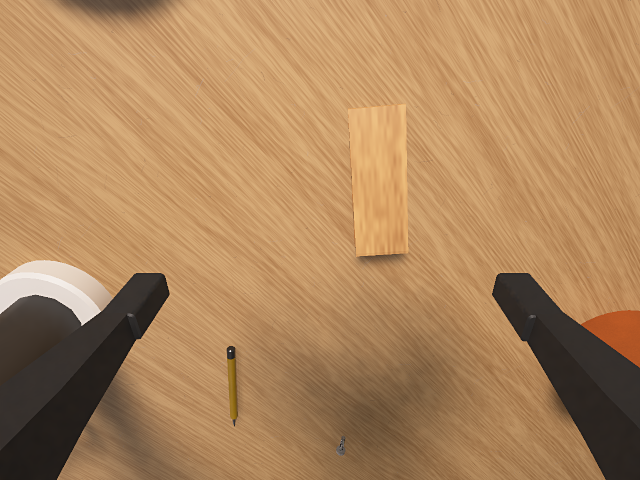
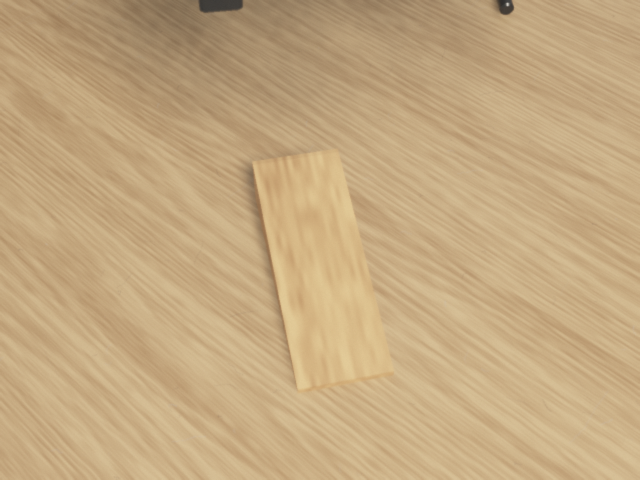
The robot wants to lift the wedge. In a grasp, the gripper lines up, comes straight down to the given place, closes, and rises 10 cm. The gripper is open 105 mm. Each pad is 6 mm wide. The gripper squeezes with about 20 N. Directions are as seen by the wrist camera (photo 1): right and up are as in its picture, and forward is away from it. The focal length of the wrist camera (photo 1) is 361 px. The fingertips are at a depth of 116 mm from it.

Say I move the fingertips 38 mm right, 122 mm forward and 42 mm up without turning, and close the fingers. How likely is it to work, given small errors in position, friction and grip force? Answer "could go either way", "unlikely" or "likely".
likely
